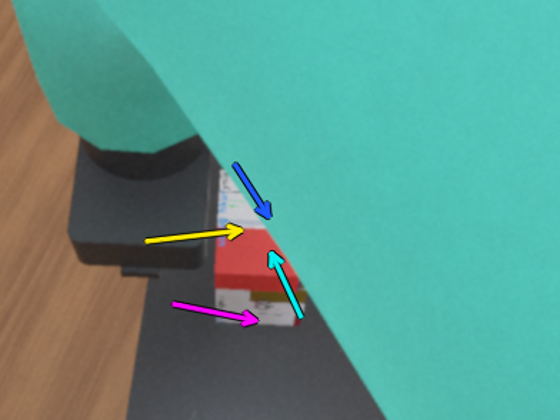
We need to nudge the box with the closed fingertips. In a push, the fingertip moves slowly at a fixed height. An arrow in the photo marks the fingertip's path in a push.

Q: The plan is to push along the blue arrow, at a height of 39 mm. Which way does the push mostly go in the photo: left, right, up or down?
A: down

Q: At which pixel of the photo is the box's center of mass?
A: (262, 251)

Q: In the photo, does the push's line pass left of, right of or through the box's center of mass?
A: Right of it

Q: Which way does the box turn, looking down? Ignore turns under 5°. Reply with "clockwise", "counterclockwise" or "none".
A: clockwise
